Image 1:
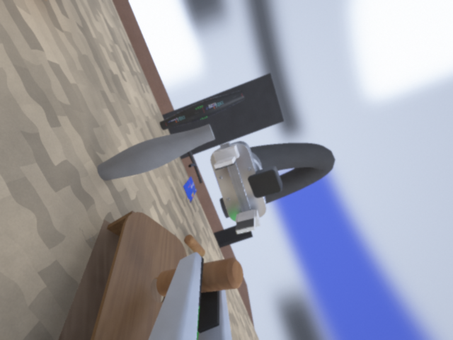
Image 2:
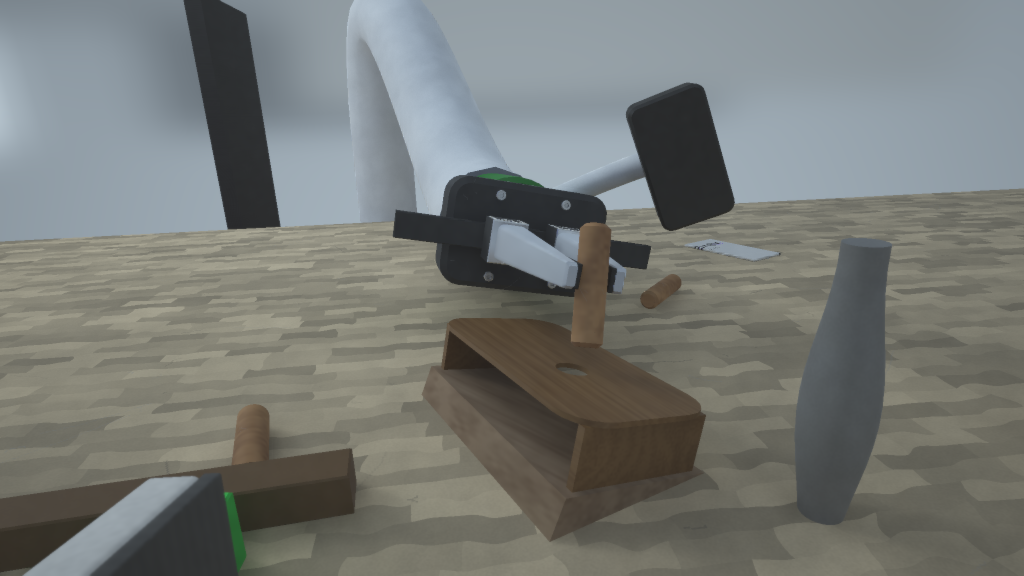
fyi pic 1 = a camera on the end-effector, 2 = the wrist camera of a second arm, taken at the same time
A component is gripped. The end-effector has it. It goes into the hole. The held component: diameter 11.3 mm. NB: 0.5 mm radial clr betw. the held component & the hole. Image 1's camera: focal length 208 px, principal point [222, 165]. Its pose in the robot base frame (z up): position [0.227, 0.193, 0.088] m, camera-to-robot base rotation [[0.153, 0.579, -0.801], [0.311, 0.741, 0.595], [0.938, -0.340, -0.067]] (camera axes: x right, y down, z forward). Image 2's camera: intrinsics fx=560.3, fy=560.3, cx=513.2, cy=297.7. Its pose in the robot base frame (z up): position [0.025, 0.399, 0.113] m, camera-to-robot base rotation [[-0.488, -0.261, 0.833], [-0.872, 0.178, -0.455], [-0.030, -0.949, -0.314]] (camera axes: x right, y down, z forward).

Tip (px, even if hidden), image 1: [163, 283]
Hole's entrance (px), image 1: [159, 289]
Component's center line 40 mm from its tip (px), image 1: [229, 273]
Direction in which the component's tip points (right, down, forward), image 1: [-0.81, 0.36, 0.46]
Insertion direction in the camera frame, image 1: [-0.85, 0.49, 0.19]
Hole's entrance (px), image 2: [572, 368]
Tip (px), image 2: [586, 347]
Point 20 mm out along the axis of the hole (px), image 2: [583, 314]
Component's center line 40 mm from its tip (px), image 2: [595, 236]
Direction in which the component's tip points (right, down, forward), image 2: [-0.09, 0.99, -0.08]
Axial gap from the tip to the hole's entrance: 7.5 mm
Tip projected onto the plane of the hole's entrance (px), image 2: [582, 367]
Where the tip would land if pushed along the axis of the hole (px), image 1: [151, 288]
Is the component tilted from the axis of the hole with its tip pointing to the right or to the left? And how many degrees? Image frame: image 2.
Right, 6 degrees
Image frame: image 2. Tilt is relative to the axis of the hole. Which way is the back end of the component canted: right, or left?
It's canted left.
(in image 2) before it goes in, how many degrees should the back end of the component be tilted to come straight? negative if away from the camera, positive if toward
+16°
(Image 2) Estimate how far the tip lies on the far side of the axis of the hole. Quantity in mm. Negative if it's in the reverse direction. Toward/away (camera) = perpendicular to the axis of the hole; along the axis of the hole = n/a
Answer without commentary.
4.3
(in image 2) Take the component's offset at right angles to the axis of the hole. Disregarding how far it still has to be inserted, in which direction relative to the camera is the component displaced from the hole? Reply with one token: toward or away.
away
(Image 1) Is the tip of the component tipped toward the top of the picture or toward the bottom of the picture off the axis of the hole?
Up
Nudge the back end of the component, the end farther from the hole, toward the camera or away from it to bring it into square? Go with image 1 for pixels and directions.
Away from it
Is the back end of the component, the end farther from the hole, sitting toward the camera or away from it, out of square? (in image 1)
Toward the camera
